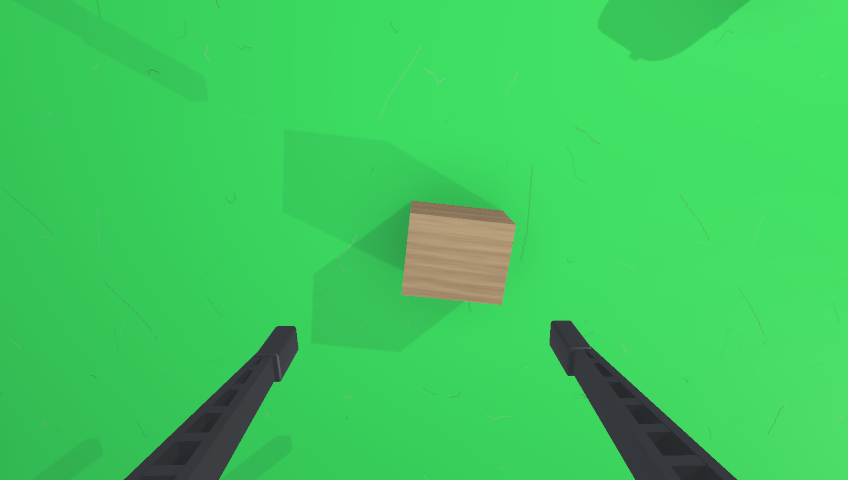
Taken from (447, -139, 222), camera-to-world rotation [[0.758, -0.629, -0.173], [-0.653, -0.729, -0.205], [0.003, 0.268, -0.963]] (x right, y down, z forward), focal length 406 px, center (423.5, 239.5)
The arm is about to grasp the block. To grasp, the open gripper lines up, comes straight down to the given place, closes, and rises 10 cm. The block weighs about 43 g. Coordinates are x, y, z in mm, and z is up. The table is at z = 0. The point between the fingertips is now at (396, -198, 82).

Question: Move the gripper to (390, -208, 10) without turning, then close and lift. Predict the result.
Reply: A finger catches its edge, and pushes it aside.

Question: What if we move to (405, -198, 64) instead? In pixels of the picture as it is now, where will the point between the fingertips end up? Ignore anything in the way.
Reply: (439, 303)

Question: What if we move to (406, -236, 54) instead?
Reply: (492, 349)

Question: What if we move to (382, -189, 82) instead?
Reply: (381, 341)

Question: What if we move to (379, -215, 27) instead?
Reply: (419, 325)

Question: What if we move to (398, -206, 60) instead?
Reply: (439, 320)

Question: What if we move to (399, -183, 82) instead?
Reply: (402, 304)

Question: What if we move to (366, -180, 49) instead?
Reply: (348, 313)

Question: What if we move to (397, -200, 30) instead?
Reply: (426, 286)
